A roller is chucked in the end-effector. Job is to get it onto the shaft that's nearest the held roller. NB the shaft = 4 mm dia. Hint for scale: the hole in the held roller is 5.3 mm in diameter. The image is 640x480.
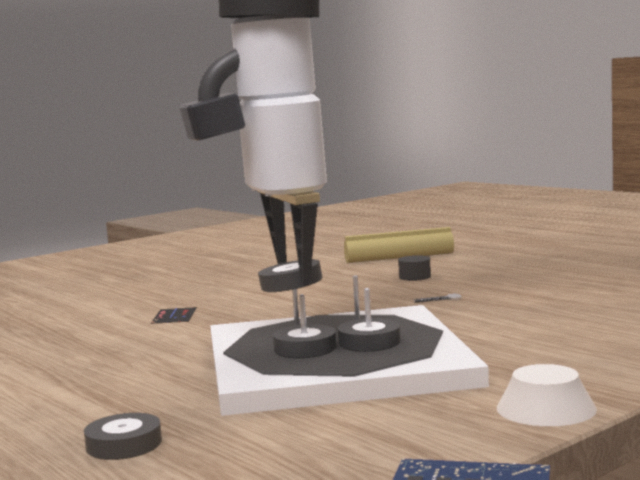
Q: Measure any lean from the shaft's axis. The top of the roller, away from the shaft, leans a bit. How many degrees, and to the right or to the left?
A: 7° to the left
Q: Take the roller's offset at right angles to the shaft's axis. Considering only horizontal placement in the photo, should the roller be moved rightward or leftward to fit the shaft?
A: It should be moved rightward.
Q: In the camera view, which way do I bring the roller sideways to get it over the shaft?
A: To the right
